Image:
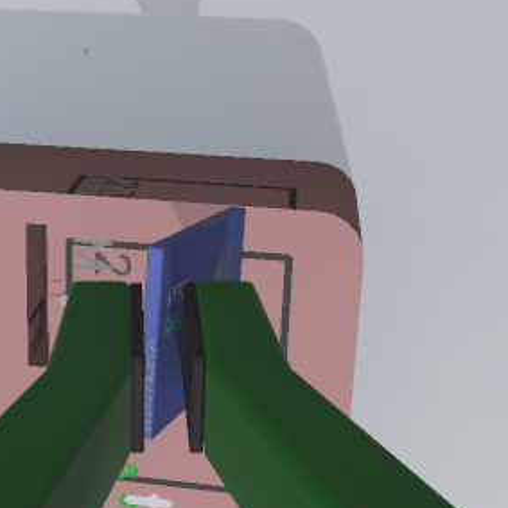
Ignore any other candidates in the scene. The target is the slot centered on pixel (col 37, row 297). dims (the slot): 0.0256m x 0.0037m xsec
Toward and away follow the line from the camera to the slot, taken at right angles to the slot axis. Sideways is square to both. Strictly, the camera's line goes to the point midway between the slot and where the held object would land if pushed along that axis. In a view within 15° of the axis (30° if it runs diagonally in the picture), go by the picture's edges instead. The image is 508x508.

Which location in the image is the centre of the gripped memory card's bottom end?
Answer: (233, 285)
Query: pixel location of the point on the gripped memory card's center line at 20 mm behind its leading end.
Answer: (185, 319)
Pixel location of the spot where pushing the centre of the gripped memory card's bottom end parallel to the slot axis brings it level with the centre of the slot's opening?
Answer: (238, 263)
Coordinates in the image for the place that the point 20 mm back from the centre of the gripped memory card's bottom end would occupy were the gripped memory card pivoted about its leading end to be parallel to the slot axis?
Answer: (222, 346)
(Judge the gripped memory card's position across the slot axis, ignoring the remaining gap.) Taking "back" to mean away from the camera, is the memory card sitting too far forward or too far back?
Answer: too far forward
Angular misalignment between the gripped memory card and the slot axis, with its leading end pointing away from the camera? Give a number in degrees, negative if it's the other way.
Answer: +3
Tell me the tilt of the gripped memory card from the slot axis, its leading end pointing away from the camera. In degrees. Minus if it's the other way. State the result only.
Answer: +3
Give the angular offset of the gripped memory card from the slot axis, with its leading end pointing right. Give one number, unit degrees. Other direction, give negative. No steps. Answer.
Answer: +17
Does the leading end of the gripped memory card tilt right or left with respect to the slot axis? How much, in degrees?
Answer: Right, 17 degrees
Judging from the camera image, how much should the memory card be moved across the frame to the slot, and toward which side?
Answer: 27.5 mm toward the left
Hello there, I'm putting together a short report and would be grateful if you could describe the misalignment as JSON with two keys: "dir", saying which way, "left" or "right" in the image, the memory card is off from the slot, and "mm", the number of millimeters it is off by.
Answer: {"dir": "right", "mm": 27.5}
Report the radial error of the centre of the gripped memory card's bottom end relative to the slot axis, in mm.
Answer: 33.8 mm
